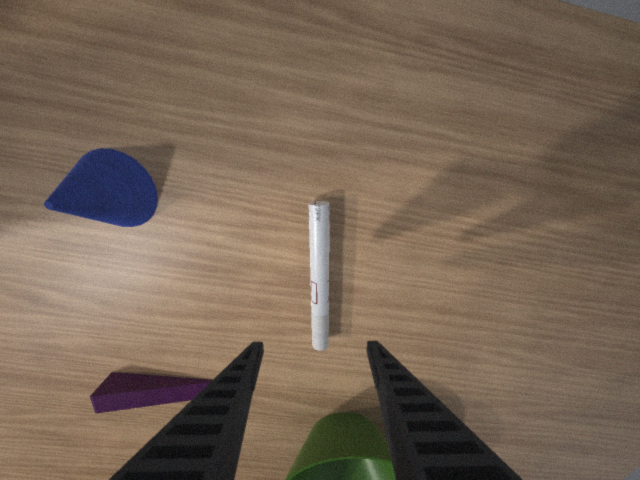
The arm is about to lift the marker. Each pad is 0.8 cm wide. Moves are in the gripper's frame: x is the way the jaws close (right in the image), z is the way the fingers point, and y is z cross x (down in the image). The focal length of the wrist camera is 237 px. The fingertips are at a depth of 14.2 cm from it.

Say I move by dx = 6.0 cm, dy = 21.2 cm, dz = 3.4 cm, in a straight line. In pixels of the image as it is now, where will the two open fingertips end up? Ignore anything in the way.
(342, 472) and (399, 471)

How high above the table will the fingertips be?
4.3 cm

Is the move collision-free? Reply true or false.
false

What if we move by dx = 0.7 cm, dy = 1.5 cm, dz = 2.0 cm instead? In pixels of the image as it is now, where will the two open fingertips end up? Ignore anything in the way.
(281, 340) and (369, 340)
